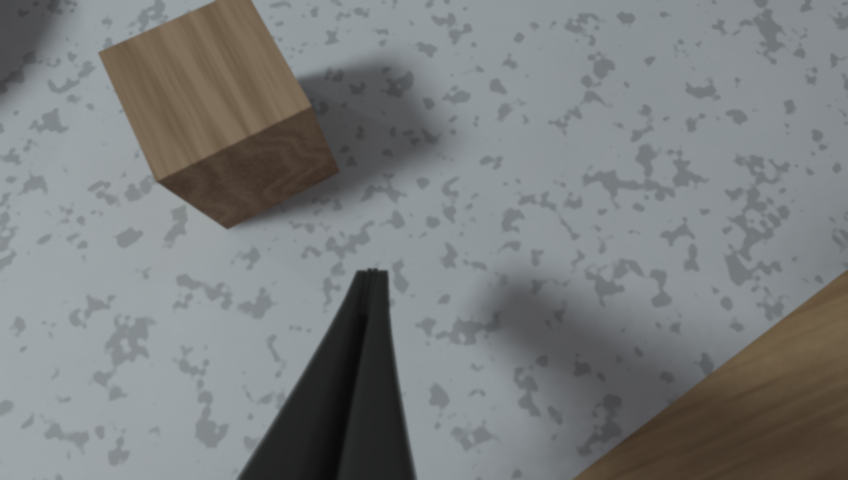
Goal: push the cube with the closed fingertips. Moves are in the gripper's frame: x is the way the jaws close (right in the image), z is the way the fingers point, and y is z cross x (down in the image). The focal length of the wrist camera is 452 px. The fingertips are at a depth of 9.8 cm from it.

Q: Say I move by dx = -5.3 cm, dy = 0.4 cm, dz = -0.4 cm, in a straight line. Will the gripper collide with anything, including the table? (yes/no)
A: no

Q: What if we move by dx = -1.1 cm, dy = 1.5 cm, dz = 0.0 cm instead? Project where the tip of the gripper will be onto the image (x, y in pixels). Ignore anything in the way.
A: [329, 353]

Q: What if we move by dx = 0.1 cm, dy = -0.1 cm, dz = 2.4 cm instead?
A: [384, 245]
